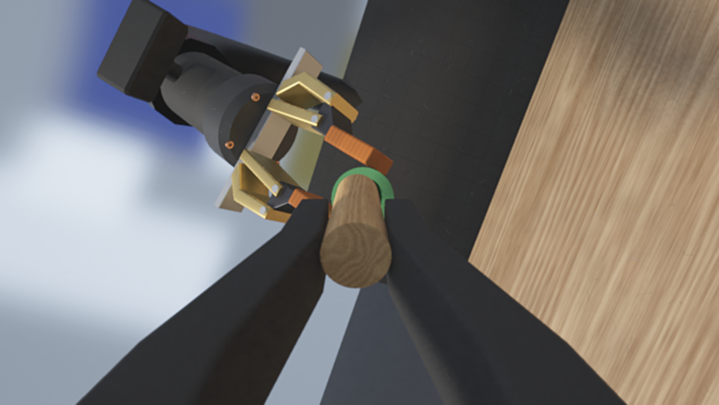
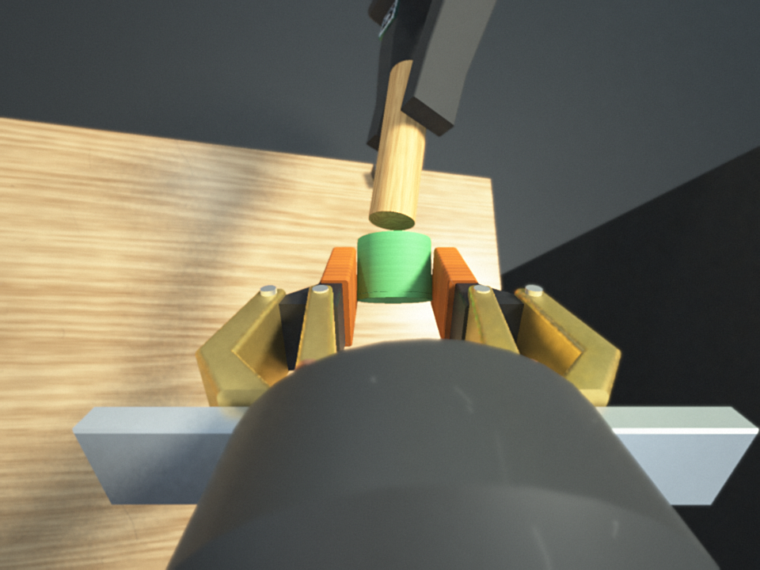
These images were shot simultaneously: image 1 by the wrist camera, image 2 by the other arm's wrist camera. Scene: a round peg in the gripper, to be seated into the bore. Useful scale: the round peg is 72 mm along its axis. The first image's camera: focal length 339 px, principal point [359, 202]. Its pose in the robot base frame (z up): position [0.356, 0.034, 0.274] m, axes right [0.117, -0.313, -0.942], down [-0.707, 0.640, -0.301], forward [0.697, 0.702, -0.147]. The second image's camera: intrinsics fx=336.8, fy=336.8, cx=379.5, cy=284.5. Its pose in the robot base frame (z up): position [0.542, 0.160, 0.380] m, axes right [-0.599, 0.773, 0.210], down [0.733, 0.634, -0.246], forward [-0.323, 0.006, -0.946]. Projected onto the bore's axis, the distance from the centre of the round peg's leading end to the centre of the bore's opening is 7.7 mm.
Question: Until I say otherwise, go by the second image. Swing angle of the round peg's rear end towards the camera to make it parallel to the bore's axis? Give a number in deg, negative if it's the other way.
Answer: 5
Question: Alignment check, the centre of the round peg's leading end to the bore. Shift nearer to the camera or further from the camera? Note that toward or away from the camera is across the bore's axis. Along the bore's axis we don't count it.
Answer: further
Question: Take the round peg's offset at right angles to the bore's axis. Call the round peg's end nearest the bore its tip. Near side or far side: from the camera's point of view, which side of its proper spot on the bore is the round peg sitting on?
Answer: Near side
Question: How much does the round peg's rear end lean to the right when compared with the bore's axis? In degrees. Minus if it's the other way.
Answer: 7
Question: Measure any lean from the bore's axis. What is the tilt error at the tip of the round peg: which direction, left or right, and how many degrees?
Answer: Left, 7°
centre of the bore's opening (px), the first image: [362, 198]
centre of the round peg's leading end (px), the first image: [357, 194]
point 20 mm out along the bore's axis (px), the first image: [362, 203]
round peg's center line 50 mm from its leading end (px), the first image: [356, 229]
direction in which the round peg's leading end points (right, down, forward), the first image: [0.00, -0.26, 0.96]
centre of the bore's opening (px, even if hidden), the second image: [394, 241]
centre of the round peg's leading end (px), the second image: [391, 221]
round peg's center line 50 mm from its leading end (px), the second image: [405, 119]
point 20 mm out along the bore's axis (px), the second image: [393, 197]
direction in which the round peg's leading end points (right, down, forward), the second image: [-0.13, 0.97, -0.21]
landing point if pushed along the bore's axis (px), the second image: [391, 239]
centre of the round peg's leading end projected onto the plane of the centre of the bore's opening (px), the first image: [357, 193]
